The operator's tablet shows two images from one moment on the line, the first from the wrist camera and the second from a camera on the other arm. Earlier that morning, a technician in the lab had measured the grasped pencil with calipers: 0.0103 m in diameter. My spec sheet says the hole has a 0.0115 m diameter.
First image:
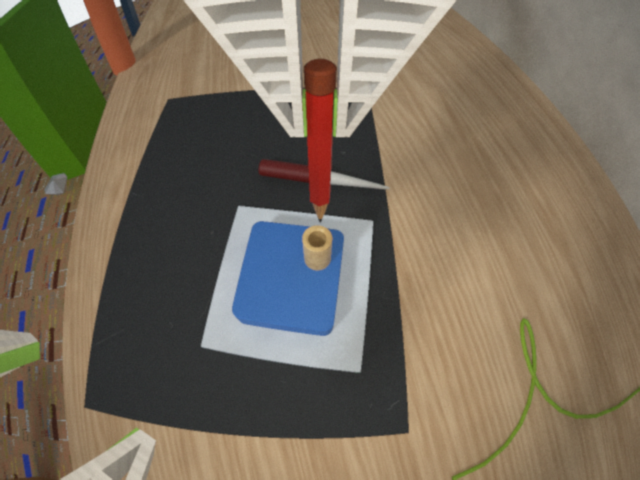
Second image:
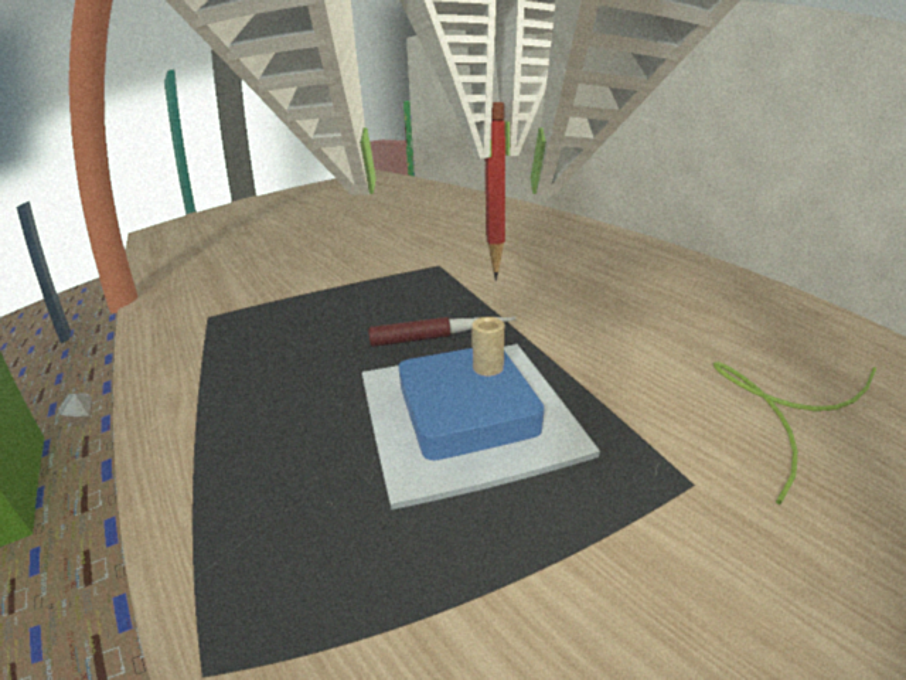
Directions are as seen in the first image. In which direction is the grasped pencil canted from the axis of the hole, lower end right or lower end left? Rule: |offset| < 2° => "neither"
neither
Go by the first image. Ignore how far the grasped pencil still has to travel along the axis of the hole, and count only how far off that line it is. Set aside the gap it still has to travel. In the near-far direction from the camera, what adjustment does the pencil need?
Move it farther from the camera.
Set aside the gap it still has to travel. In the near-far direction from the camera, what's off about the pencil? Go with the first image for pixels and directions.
It's too near the camera.
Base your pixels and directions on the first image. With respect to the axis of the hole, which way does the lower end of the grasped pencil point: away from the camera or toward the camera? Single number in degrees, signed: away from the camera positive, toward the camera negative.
0
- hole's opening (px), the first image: (317, 237)
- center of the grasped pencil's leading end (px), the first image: (320, 221)
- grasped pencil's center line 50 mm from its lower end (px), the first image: (320, 157)
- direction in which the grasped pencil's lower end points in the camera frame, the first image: [0.00, 0.47, 0.88]
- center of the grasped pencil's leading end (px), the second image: (495, 280)
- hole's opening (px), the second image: (488, 324)
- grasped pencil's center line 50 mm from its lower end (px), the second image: (495, 188)
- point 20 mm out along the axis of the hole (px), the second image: (488, 292)
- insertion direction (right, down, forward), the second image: [0.04, 0.87, 0.50]
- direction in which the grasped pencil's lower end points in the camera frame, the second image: [0.04, 0.87, 0.50]
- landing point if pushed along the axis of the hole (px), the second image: (495, 327)
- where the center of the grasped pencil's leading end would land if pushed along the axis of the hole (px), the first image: (320, 246)
